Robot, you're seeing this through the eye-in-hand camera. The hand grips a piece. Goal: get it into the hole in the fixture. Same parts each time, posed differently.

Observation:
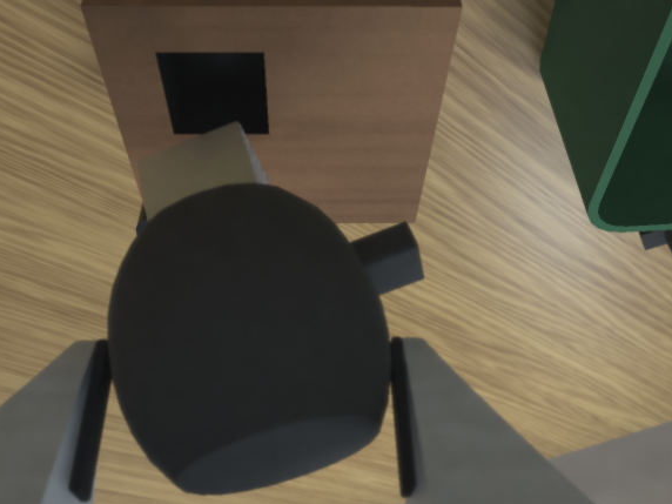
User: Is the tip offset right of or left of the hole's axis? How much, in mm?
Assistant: 0 mm
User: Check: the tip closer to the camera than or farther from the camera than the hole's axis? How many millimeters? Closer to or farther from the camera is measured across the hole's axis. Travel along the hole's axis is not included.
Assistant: 5 mm farther
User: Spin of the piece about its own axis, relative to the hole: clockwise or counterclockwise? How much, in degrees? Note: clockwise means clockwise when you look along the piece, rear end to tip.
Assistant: 15° counterclockwise
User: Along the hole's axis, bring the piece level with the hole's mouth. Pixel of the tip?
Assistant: [213, 118]

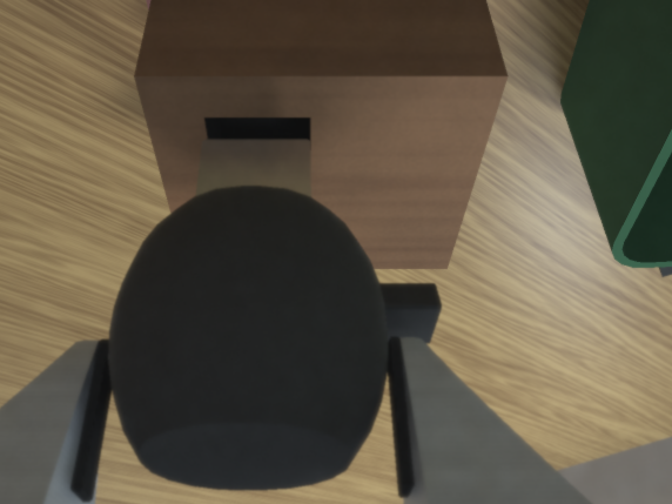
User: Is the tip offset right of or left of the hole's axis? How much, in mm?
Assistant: 0 mm
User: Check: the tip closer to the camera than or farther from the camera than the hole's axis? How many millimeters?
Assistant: 0 mm
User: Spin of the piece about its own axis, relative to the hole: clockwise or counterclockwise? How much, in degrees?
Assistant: 0°
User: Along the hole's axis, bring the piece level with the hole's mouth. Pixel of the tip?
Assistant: [260, 155]

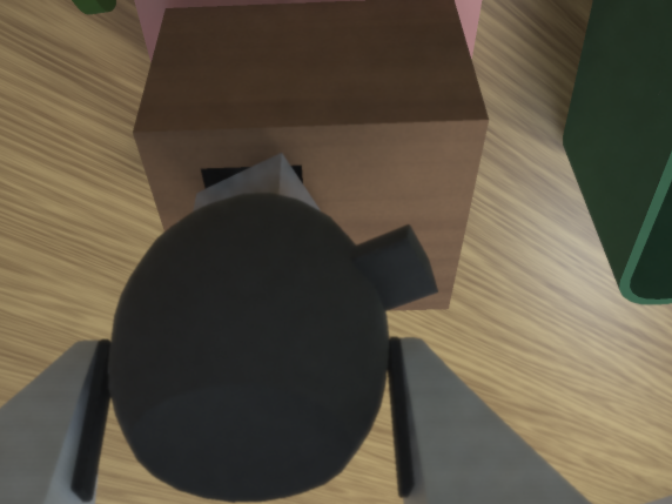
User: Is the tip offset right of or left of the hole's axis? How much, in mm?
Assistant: 1 mm right
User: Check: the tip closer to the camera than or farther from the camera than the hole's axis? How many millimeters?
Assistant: 1 mm closer
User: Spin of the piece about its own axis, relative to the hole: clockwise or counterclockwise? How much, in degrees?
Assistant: 26° counterclockwise
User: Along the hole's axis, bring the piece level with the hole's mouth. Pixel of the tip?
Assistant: [265, 199]

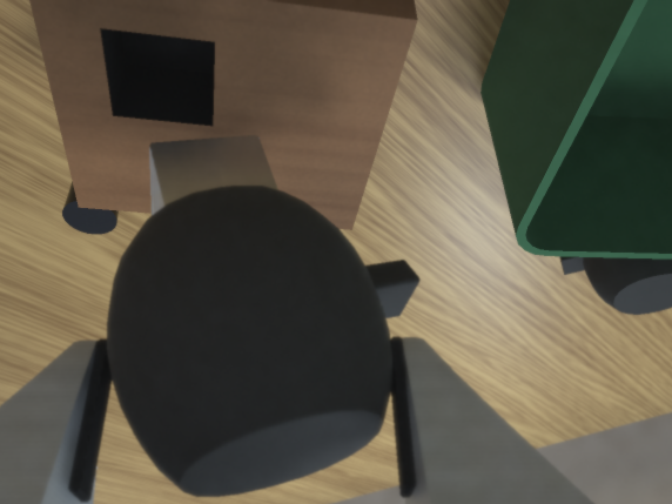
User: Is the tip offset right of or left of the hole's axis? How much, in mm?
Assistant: 8 mm right
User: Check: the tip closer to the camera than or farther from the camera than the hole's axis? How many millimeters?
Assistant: 7 mm farther
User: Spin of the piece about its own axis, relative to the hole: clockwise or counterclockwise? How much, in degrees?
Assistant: 3° clockwise
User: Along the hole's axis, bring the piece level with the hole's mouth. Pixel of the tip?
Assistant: [207, 124]

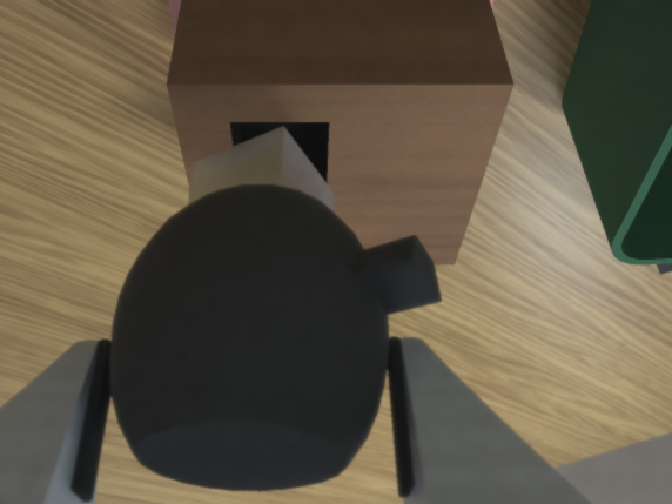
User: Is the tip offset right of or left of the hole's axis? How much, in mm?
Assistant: 2 mm left
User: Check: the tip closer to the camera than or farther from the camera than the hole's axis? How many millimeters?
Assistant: 5 mm closer
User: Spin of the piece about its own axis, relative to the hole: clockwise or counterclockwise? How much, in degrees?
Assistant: 29° counterclockwise
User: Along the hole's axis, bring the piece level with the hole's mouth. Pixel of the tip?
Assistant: [268, 135]

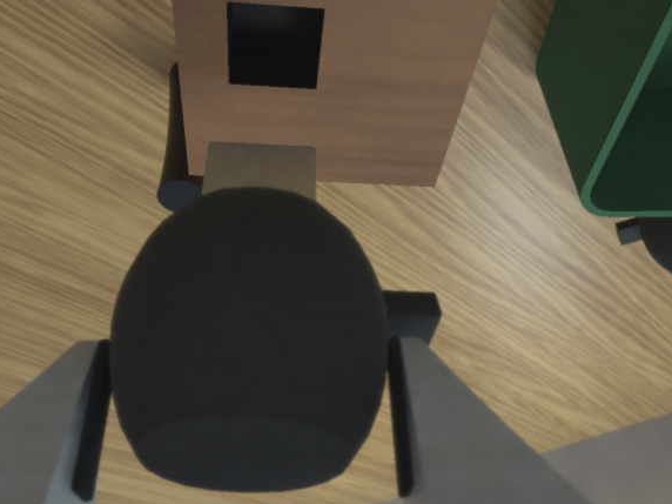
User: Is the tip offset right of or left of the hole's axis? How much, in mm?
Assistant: 1 mm left
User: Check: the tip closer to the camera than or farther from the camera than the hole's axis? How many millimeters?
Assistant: 7 mm farther
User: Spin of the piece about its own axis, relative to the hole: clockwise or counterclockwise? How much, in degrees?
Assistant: 1° counterclockwise
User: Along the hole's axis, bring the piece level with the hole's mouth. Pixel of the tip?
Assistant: [266, 80]

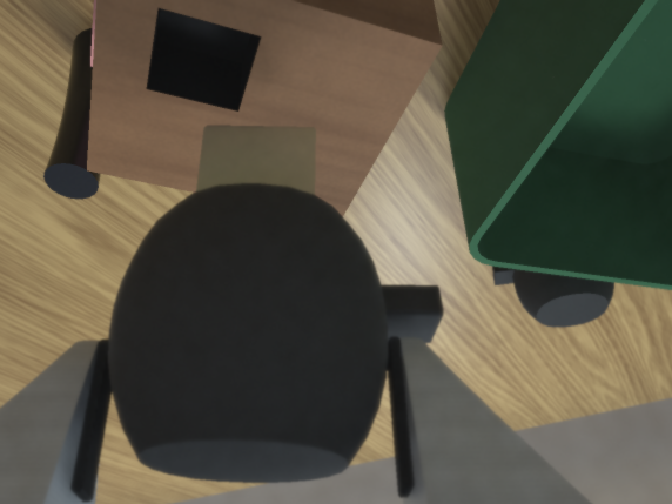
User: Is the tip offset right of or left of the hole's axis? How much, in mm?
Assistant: 11 mm right
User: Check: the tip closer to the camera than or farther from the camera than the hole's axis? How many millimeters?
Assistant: 2 mm farther
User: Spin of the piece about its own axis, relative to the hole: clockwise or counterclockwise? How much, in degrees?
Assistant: 18° counterclockwise
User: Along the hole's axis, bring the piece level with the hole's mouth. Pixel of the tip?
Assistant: [266, 80]

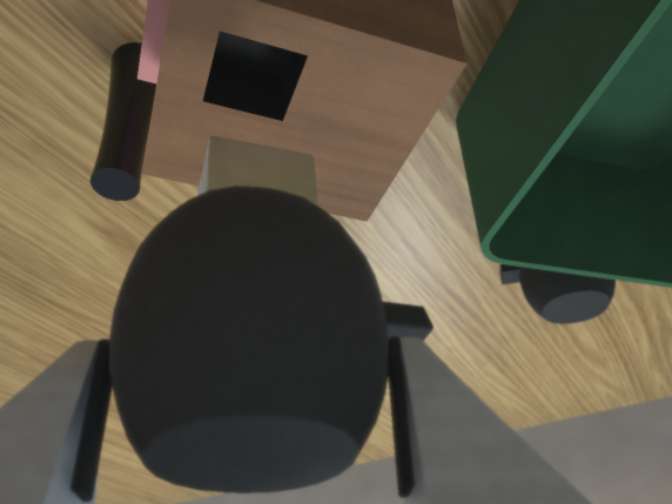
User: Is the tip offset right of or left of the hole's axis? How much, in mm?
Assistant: 1 mm right
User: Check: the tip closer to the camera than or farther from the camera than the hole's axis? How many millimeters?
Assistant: 2 mm closer
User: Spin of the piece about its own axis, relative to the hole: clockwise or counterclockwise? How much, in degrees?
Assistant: 2° counterclockwise
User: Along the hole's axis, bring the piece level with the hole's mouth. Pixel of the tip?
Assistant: [257, 70]
